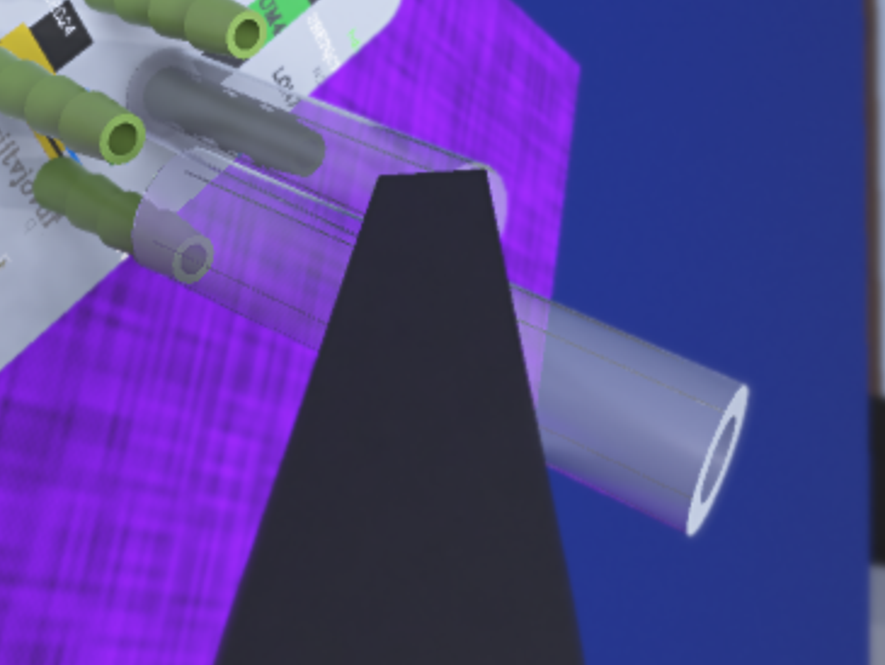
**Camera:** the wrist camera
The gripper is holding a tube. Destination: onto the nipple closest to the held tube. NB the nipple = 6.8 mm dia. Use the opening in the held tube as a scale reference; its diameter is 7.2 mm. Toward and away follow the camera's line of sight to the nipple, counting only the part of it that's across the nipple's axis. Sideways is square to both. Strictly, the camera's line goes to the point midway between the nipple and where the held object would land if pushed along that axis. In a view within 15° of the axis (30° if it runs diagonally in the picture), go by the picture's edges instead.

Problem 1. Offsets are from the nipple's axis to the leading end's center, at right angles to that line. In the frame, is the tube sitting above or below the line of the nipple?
Below

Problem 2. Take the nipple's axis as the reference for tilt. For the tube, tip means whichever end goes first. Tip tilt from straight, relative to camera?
20° toward the camera.
